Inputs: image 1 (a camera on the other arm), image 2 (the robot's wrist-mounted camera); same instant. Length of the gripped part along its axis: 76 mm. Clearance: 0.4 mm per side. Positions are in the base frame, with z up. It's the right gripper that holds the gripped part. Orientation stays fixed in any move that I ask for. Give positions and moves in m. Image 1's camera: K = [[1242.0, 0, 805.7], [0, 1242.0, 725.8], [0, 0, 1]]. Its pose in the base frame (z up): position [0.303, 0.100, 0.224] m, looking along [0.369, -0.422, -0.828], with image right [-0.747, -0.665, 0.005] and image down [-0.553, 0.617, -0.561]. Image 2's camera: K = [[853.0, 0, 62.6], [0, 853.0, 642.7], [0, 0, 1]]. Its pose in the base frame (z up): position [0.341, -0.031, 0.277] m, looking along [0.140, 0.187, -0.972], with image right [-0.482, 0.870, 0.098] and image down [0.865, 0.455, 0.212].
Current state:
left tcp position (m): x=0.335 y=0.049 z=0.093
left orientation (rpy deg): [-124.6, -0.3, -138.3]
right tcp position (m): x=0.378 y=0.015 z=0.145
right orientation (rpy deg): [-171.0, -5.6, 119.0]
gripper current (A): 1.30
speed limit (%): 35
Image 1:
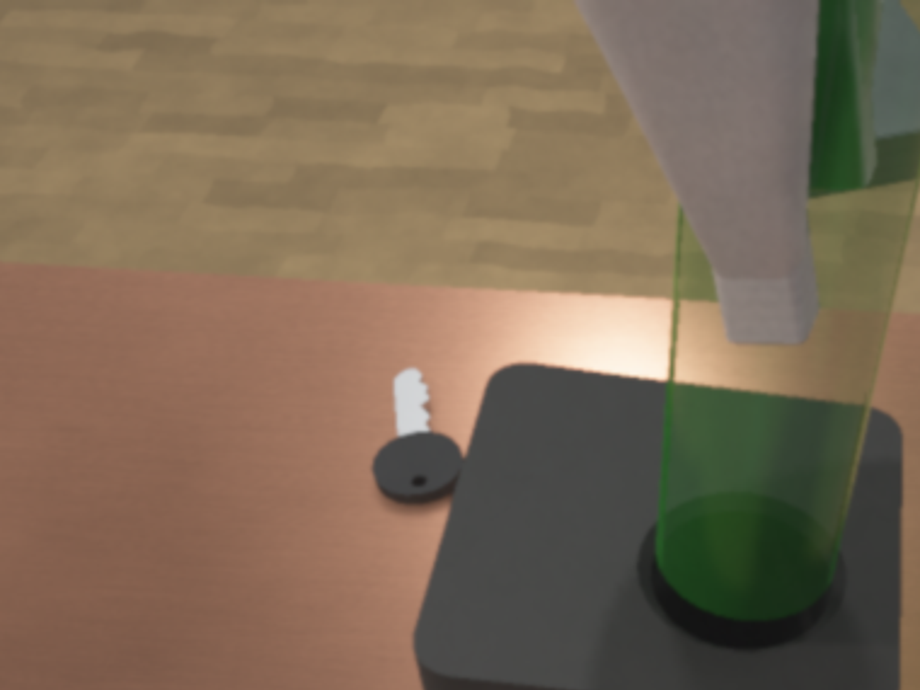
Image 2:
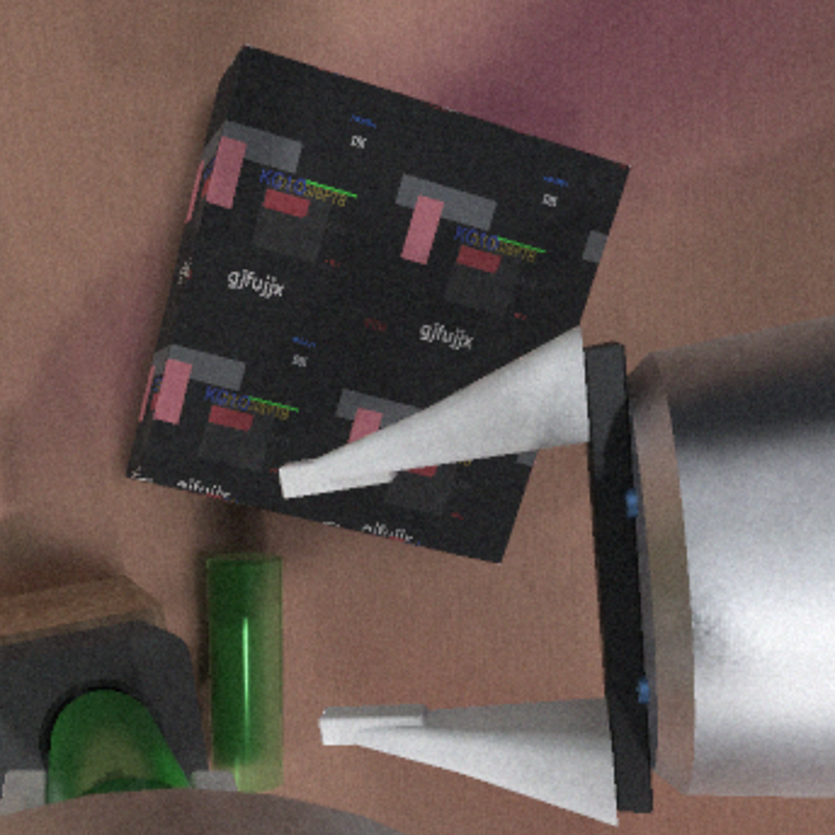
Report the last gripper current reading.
1.30 A
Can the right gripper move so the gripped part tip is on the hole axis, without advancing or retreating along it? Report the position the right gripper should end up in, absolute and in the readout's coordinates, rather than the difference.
x=0.378 y=0.015 z=0.145
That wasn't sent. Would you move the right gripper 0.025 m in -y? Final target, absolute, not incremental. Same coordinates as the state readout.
x=0.378 y=-0.010 z=0.145
